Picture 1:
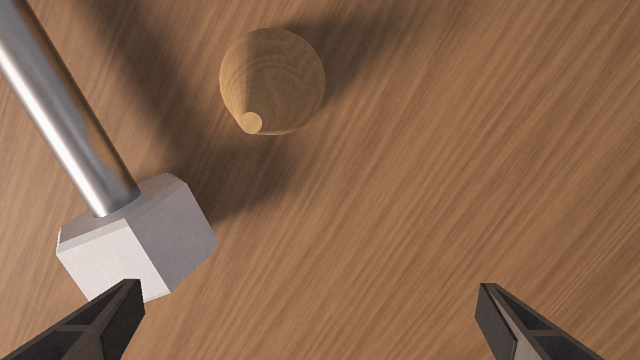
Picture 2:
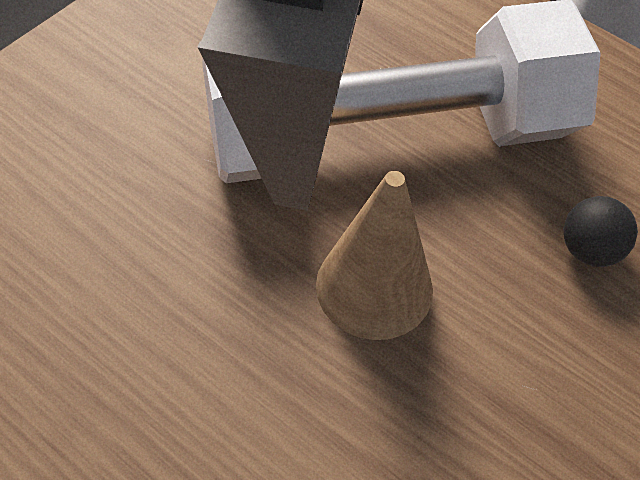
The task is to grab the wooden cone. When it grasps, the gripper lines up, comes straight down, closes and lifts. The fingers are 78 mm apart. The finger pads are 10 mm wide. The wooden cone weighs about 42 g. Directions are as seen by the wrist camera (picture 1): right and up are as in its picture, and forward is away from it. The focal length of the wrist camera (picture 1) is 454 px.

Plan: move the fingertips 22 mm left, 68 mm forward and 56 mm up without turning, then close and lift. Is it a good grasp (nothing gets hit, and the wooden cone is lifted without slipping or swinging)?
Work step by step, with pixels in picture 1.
Open fingertips: [154, 104] and [358, 107]
Their height above the table: 57 mm
Way in: clear.
The fingers overlap it by 24 mm from their tips.
Width at the pads: 20 mm
Once gripped, the pads press on it about 15° from head-on.
Weight: about 42 g
Center of mass: [267, 91], 1 mm horizontally from the middle of where it's gripped
The pads can hold that.
Answer: Yes.

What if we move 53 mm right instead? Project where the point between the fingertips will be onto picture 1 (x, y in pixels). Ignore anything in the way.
[539, 298]

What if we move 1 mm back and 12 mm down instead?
[310, 352]
